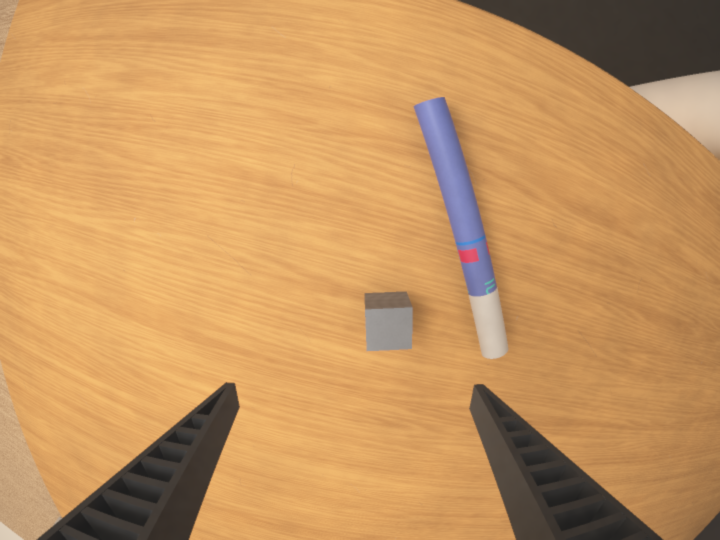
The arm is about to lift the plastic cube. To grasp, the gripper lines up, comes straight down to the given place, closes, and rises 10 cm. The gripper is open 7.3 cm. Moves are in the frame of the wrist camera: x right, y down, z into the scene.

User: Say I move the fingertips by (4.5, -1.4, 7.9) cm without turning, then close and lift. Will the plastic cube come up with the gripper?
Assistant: No

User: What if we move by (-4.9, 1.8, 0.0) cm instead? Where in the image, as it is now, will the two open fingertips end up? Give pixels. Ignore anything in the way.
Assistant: (122, 424) and (314, 450)

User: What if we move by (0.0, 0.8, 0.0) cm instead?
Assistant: (239, 418) and (469, 420)

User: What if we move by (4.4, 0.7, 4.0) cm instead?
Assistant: (373, 382) and (534, 374)
